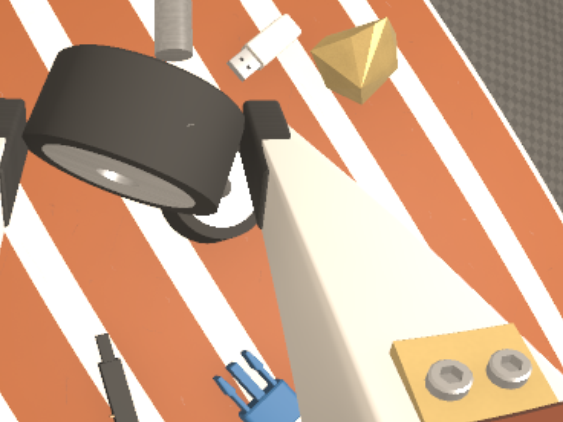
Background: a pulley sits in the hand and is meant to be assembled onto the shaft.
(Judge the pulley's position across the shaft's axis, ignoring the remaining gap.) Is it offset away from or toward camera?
Toward

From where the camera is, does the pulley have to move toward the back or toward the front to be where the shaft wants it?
back

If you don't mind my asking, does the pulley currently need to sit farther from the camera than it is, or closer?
farther

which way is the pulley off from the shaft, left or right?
left

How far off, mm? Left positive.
5.6 mm

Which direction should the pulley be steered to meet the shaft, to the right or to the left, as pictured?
It should be steered to the right.

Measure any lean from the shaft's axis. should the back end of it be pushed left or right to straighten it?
right

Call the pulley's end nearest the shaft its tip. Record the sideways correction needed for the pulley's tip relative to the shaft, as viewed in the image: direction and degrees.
Left, 20°

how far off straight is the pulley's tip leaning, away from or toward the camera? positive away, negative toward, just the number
+3°

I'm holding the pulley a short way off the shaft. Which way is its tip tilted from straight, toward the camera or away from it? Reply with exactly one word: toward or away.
away

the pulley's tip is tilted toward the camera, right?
no
